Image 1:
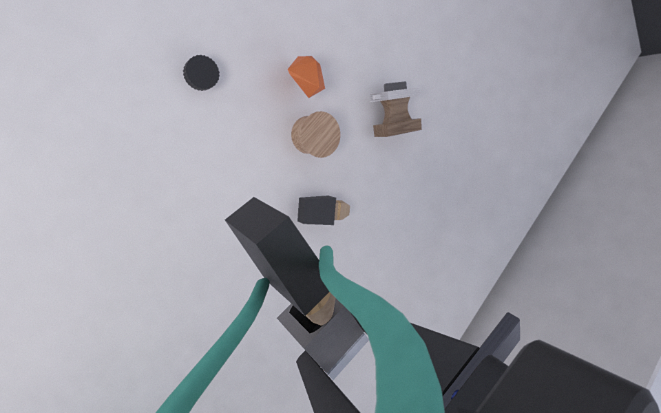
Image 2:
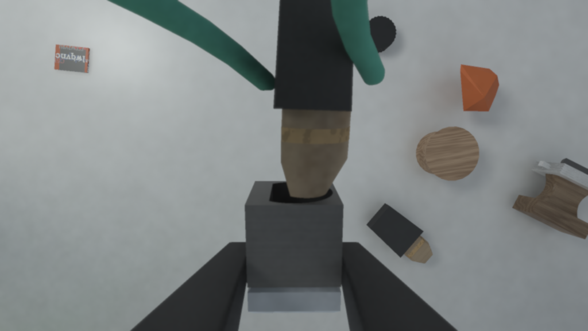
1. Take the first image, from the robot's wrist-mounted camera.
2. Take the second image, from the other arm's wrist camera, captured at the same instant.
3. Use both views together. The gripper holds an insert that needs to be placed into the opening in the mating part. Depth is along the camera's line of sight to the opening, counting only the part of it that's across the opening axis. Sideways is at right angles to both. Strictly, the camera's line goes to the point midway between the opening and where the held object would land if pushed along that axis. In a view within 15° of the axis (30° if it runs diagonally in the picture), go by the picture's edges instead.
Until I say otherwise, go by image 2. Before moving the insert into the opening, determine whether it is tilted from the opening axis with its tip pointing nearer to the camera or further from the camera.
Further
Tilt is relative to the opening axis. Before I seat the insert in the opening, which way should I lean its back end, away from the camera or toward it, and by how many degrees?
Away from the camera, by 2 degrees.
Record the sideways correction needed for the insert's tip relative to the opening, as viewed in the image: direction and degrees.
Right, 2°
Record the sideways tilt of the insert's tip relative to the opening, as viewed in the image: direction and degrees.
Left, 2°
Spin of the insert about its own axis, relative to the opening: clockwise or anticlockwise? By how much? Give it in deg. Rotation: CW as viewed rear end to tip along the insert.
Anticlockwise, 2°
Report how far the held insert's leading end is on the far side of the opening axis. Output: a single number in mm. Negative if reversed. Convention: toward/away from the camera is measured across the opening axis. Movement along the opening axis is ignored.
-8.7
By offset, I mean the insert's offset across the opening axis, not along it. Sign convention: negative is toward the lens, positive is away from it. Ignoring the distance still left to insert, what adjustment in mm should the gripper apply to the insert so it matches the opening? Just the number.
8.7
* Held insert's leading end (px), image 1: (320, 313)
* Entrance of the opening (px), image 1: (309, 311)
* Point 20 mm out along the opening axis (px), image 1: (291, 289)
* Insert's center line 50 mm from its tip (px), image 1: (274, 246)
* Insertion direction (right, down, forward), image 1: [0.42, 0.72, 0.56]
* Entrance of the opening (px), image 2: (293, 191)
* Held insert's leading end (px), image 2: (303, 190)
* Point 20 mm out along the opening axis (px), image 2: (293, 130)
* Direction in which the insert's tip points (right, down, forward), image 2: [-0.04, 0.97, 0.23]
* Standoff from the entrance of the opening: 2.9 mm
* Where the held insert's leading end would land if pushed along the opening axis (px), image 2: (303, 199)
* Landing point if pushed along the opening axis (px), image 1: (322, 316)
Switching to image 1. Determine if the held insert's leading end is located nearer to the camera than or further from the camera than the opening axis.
Nearer
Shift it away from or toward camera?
Away
